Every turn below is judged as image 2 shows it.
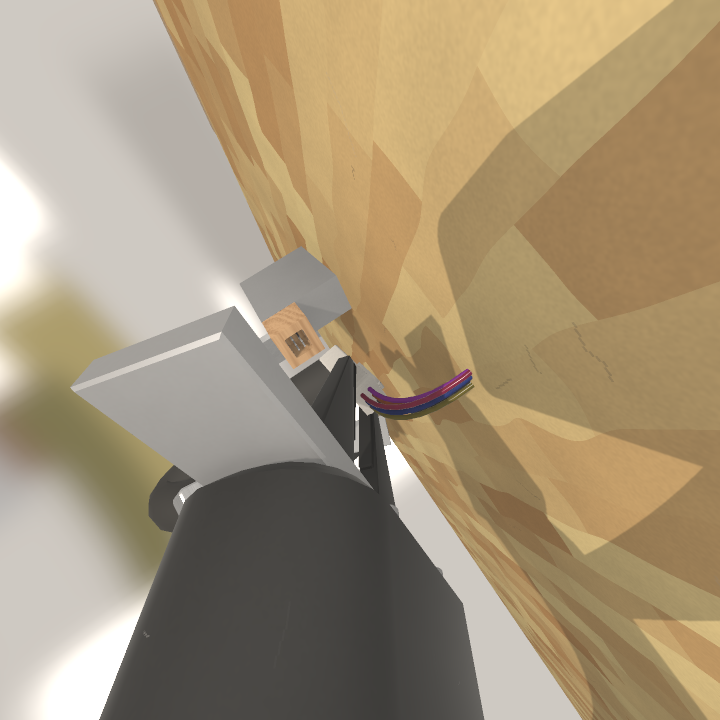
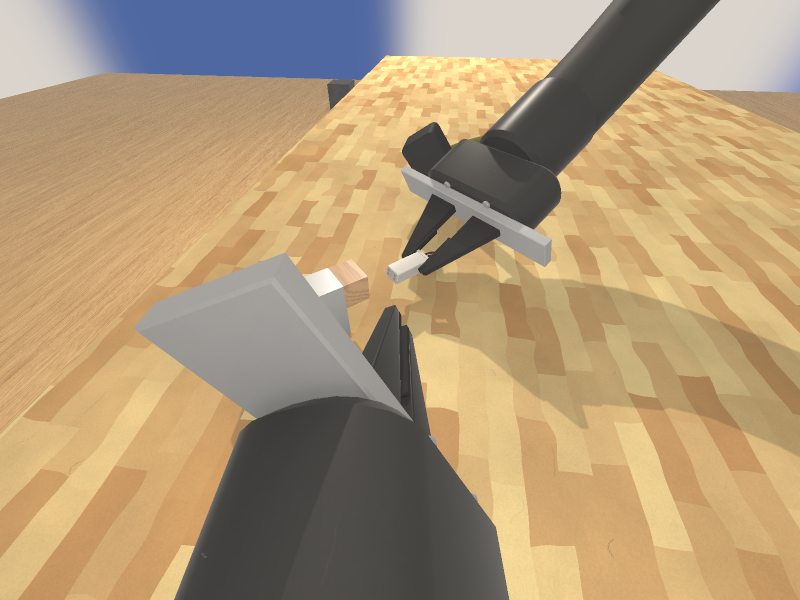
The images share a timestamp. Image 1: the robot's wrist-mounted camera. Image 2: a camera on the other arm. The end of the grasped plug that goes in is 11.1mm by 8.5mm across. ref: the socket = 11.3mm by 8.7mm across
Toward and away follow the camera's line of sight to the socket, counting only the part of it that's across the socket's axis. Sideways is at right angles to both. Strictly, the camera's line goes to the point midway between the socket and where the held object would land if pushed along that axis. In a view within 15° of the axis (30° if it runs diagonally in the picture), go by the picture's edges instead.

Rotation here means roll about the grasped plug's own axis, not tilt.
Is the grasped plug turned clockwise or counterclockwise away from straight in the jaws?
Clockwise
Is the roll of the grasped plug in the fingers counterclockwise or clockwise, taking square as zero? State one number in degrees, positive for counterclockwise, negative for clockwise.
-7
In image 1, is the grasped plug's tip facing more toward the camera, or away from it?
Away
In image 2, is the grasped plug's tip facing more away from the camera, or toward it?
Toward
